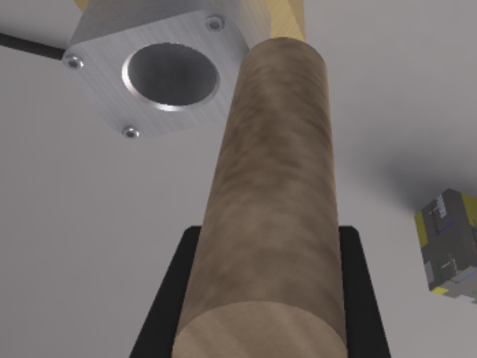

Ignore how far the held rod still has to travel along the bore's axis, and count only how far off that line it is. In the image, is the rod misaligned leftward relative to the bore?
No

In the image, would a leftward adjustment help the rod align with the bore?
Yes

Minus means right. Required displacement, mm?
33.6 mm

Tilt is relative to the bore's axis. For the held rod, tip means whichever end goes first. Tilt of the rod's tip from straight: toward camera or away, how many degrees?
Away, 14°

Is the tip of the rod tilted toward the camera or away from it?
away

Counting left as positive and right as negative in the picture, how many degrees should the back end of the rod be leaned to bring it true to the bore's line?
-4°

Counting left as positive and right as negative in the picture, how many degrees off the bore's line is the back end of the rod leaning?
4°

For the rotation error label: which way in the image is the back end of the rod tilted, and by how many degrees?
Left, 4°

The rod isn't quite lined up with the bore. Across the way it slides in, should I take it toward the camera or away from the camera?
away

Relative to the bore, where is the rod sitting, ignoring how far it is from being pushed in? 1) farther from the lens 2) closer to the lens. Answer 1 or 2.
2
